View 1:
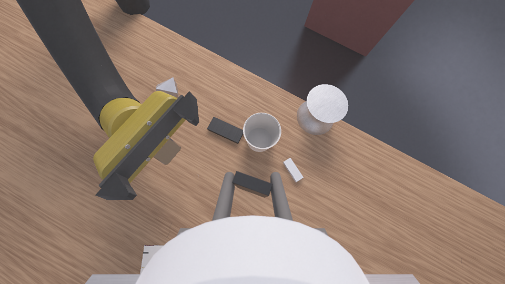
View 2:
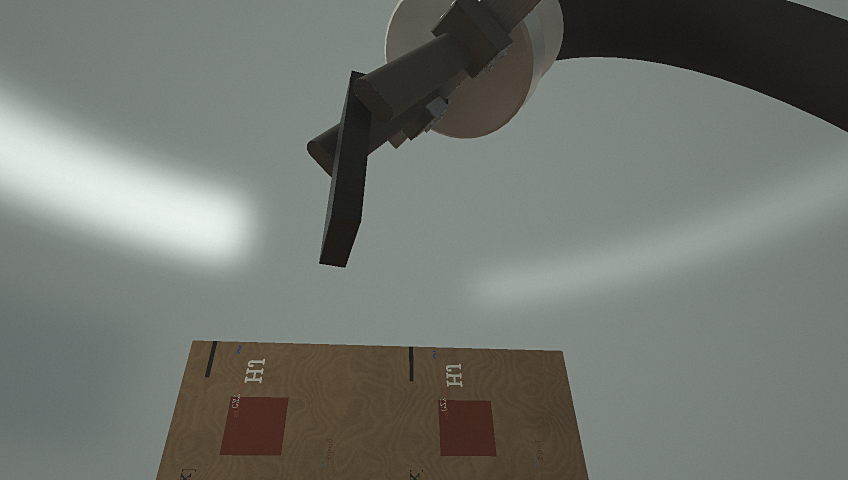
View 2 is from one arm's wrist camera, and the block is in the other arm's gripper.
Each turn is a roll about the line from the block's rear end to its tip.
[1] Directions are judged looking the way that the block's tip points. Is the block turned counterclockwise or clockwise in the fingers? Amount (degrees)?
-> 19.6° clockwise
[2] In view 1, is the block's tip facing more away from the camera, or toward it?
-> away
